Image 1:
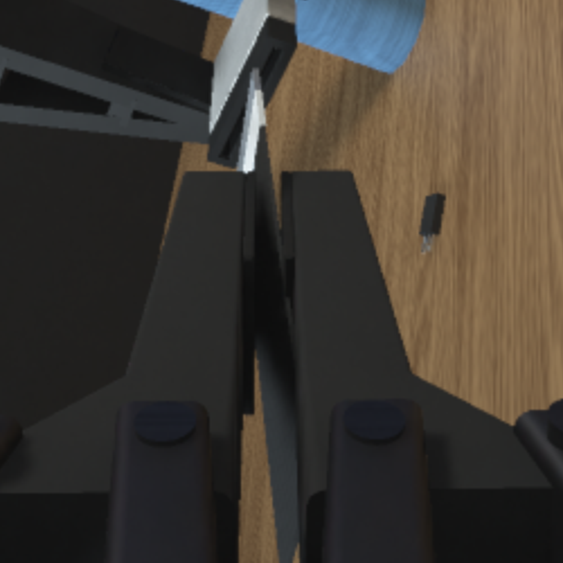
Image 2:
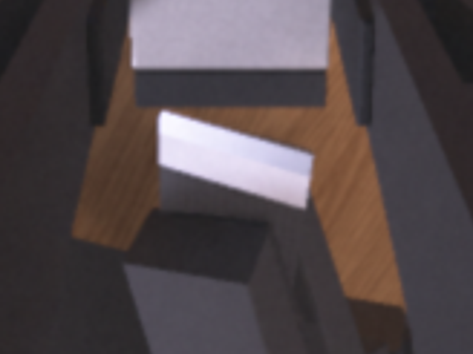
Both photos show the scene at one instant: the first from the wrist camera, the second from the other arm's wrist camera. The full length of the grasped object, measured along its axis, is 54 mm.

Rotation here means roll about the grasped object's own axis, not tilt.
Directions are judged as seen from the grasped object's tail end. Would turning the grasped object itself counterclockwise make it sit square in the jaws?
Yes
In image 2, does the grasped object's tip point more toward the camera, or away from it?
Toward
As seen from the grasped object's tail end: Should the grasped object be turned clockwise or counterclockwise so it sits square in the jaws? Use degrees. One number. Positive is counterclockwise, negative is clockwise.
+7
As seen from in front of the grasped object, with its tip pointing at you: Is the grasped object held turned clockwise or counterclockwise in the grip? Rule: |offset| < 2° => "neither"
Counterclockwise
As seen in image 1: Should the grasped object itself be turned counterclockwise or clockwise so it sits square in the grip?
Counterclockwise
